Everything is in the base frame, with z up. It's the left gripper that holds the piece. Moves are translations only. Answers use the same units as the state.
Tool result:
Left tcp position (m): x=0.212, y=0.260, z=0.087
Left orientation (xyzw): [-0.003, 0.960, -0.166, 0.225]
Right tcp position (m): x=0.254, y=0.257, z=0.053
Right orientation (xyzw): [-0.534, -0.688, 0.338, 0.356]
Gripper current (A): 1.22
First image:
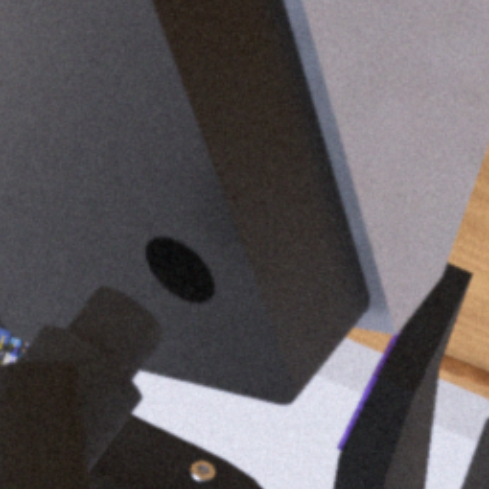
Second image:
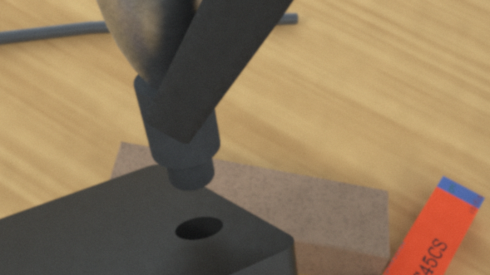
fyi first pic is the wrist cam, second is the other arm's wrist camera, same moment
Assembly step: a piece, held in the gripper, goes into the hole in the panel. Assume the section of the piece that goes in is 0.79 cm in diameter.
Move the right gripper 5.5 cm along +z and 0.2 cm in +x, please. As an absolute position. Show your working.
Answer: Now at x=0.254, y=0.257, z=0.053
Move by x=0.002, y=0.000, z=0.055
x: 0.254 + 0.002 = 0.256
y: 0.257 + 0.000 = 0.257
z: 0.053 + 0.055 = 0.108
Answer: x=0.256, y=0.257, z=0.108
